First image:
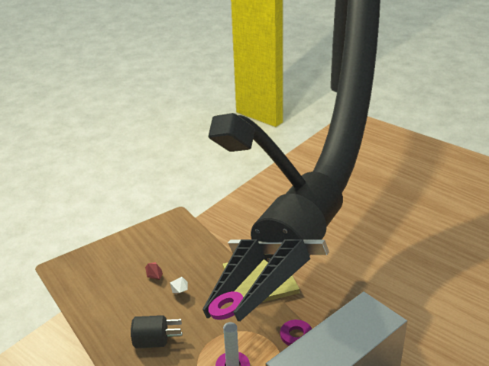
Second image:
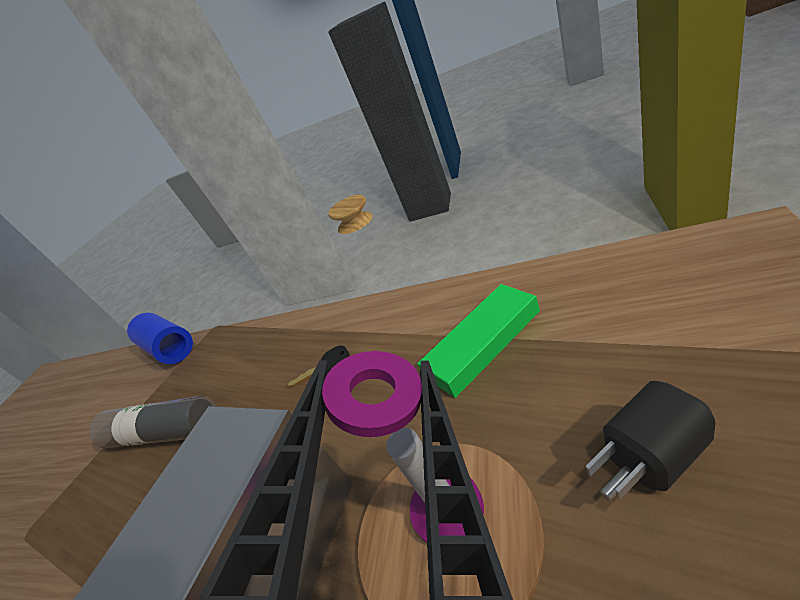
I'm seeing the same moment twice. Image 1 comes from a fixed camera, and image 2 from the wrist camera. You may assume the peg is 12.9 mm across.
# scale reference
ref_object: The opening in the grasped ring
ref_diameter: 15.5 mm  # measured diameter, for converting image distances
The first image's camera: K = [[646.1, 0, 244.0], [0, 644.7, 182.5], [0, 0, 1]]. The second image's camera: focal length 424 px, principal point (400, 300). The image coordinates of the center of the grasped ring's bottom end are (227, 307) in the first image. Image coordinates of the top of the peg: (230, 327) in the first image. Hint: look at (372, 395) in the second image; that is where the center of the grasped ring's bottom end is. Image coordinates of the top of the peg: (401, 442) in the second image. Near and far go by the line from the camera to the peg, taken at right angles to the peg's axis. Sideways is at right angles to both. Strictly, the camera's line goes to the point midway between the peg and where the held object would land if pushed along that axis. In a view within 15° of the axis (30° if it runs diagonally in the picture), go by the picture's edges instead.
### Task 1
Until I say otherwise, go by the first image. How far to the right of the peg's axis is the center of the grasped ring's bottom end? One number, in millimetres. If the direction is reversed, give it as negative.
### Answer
-1.0
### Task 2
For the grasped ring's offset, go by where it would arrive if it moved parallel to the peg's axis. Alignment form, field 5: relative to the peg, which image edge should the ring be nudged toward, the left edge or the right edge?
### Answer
Right edge
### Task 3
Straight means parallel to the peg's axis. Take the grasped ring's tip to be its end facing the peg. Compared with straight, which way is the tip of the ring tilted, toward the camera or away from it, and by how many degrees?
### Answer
Toward the camera, 12°
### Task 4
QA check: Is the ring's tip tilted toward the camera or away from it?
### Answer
The tip is tilted 12° toward the camera.
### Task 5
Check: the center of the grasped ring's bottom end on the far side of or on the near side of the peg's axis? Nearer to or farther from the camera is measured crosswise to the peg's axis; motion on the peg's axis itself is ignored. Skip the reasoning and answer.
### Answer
near side
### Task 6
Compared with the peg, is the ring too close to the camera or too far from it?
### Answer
Too close
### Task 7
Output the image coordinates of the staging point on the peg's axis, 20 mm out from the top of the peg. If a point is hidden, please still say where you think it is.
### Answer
(229, 312)
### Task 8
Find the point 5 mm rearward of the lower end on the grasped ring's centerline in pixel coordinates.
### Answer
(225, 303)
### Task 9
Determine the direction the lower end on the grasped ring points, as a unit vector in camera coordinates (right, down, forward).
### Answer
[0.36, 0.85, 0.38]
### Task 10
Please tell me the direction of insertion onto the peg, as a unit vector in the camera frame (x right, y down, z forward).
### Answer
[0.03, 0.82, 0.57]
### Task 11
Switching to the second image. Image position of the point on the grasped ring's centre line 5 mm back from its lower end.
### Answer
(372, 386)
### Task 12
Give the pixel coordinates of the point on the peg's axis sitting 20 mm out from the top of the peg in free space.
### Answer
(380, 412)
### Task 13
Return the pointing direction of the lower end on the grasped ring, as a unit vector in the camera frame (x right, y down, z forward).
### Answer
[0.00, 0.80, 0.61]
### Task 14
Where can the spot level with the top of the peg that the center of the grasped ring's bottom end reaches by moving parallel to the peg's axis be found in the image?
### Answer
(401, 438)
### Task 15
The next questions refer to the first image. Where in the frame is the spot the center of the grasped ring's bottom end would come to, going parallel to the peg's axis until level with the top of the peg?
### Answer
(229, 328)
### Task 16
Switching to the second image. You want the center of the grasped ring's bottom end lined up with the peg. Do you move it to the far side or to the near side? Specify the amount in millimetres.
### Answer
1.6 mm to the near side
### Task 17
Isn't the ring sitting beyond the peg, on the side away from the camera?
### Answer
Yes
